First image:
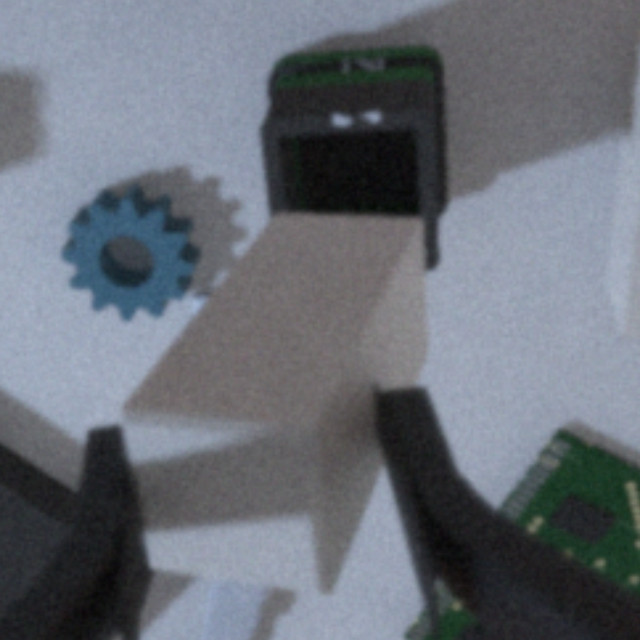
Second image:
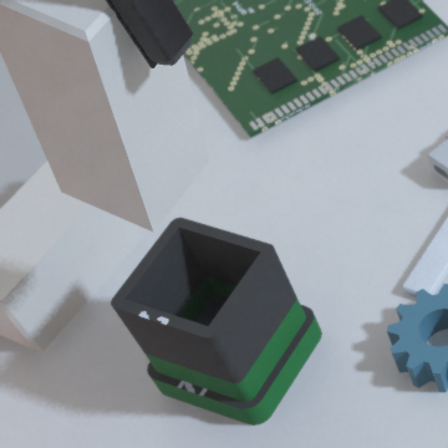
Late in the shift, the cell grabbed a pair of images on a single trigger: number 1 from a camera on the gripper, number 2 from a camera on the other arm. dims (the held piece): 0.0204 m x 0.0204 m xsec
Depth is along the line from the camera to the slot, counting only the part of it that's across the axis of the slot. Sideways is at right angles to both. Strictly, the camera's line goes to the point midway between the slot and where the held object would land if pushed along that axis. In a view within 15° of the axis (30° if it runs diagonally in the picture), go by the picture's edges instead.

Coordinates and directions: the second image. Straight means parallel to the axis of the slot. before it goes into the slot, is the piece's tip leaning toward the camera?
no

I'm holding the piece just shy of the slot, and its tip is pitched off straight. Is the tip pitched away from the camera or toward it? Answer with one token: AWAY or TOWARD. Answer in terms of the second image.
AWAY

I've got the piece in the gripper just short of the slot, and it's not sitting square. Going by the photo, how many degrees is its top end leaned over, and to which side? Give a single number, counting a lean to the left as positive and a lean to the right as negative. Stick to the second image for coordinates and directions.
-7.4°

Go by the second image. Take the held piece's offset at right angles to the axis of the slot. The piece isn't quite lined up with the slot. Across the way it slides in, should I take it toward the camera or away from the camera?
toward

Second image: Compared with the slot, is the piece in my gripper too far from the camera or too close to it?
It's too far from the camera.
